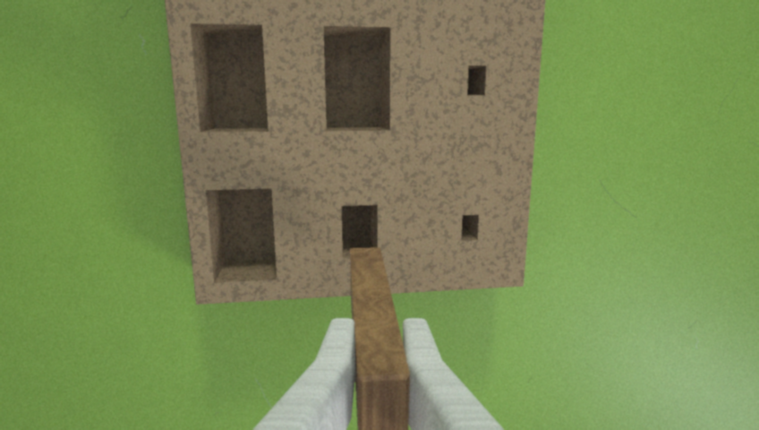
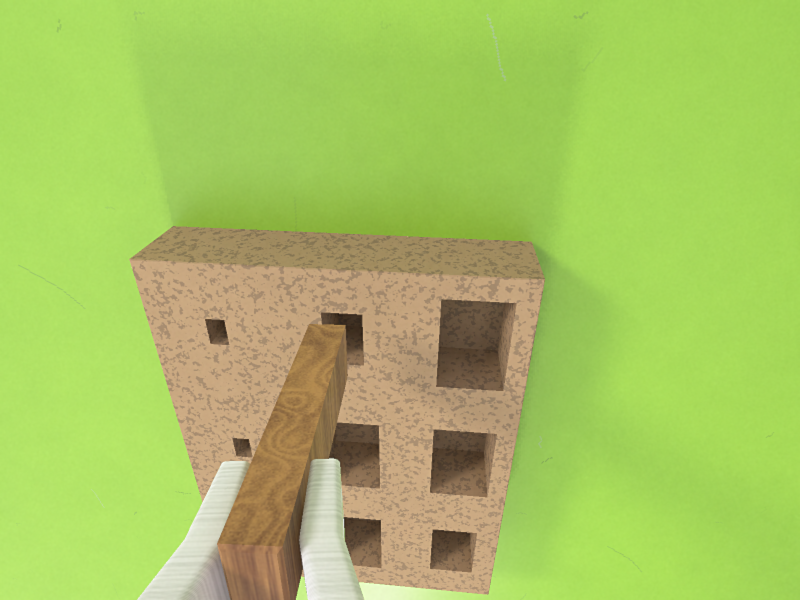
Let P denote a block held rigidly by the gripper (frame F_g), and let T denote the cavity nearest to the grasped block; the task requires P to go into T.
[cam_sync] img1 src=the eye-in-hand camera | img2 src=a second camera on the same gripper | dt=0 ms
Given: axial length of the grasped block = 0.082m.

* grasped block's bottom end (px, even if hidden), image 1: (365,270)
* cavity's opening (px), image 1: (359,231)
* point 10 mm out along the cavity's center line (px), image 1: (362,238)
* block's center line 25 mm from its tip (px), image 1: (368,299)
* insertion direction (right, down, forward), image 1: [-0.13, -0.23, 0.96]
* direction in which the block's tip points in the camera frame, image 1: [-0.08, -0.29, 0.95]
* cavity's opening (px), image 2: (343,339)
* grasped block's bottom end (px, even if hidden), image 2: (329,349)
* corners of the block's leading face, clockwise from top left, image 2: (312,325), (343,326), (345,372), (316,371)
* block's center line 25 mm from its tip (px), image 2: (314,395)
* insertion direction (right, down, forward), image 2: [0.09, -0.50, 0.86]
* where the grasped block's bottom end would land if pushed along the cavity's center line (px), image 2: (341,316)
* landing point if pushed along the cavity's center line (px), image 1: (360,254)
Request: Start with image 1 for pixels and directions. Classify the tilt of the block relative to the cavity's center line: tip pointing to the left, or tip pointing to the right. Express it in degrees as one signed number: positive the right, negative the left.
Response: +3.6
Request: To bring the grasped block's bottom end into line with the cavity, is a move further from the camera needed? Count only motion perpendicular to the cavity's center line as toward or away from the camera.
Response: no
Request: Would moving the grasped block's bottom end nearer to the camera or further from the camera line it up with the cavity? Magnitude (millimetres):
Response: 10 mm nearer
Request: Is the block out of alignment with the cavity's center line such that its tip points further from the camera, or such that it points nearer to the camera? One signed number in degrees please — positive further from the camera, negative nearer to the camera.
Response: -2.5
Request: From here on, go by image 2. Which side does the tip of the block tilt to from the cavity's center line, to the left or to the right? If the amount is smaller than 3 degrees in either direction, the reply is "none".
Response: none
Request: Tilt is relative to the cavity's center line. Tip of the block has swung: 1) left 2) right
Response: 1
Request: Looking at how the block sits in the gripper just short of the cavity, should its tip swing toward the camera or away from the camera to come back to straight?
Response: Its tip should swing 4.1° toward the camera.
